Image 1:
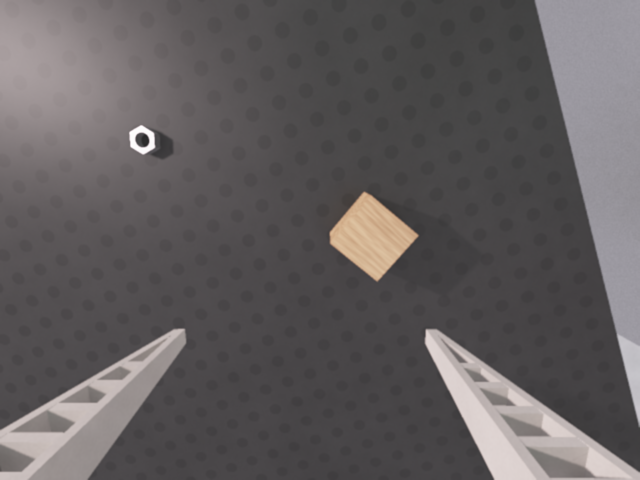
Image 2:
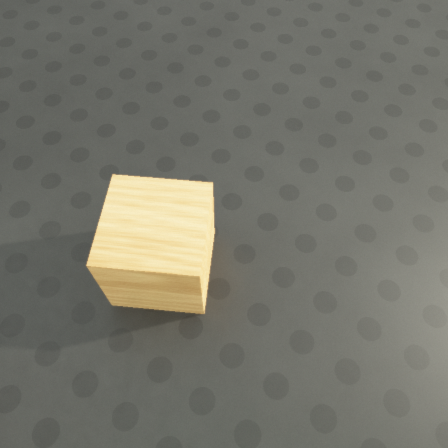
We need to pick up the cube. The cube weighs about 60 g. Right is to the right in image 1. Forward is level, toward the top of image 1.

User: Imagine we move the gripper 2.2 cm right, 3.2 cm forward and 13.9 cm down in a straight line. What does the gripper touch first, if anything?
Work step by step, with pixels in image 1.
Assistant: Path of the gripper's tip: [304, 336] to [341, 219]
Height above the table: 15.3 cm to 1.3 cm
After 11.2 cm, a finger hits the cube at [414, 232].
Answer: The cube
